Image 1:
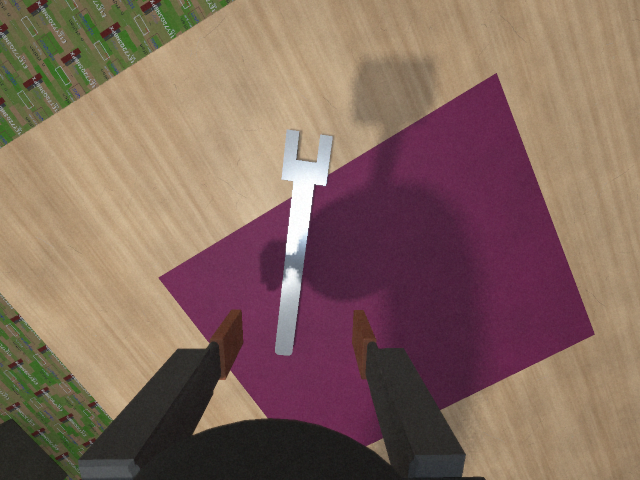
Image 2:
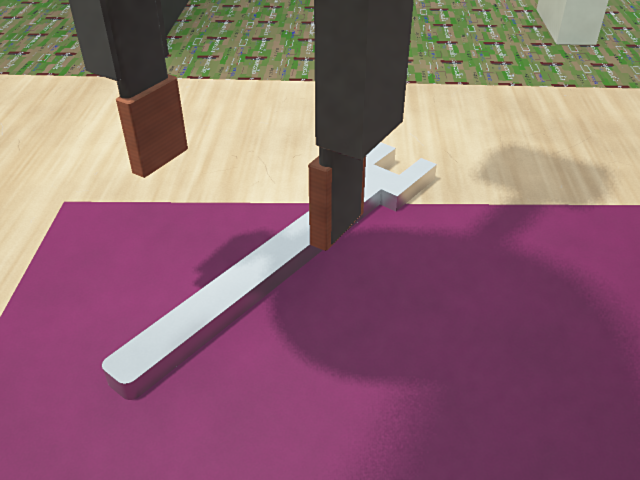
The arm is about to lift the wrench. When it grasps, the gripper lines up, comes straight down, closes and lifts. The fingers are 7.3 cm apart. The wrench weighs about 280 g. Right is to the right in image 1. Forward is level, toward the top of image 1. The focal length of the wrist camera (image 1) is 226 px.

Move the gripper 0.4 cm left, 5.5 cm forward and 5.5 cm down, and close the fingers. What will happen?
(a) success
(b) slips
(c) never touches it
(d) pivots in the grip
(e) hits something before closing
a

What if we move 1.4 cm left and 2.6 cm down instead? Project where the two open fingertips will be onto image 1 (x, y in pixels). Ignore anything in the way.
(235, 307) and (329, 307)

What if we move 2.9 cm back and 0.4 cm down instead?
(247, 360) and (350, 360)

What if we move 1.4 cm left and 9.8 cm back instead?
(232, 446) and (330, 444)

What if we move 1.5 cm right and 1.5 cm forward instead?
(265, 305) and (376, 305)
